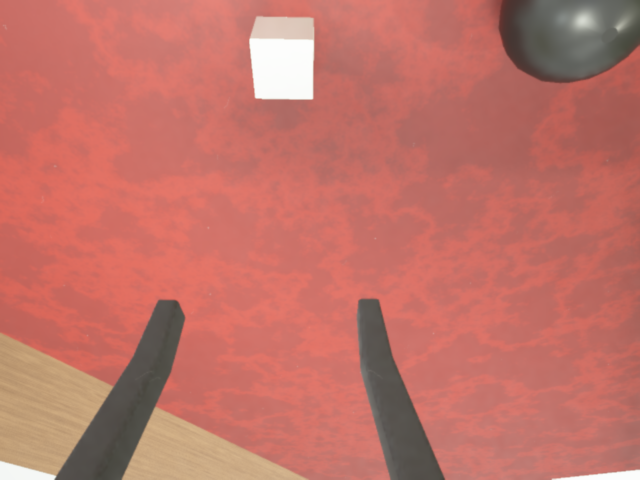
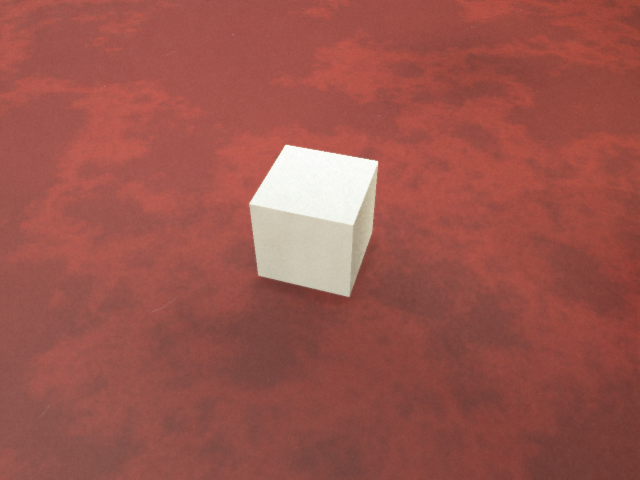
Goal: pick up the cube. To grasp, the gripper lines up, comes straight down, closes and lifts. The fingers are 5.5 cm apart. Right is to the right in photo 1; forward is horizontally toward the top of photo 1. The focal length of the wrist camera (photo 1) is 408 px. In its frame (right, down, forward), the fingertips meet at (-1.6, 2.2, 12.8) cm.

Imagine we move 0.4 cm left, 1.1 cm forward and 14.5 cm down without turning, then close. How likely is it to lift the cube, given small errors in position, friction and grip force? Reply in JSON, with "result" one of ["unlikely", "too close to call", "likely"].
{"result": "unlikely"}

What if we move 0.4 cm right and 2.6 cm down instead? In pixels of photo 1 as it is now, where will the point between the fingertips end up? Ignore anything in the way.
(287, 248)

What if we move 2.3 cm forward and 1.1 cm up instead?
(257, 296)

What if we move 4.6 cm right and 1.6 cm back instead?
(408, 335)
